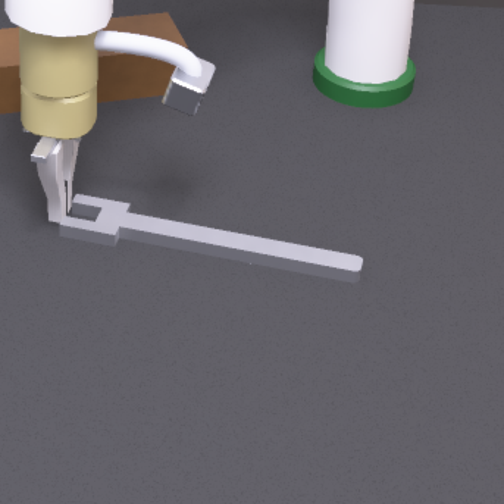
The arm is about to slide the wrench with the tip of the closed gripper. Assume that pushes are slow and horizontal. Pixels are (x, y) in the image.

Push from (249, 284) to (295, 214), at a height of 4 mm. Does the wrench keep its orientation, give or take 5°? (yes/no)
no
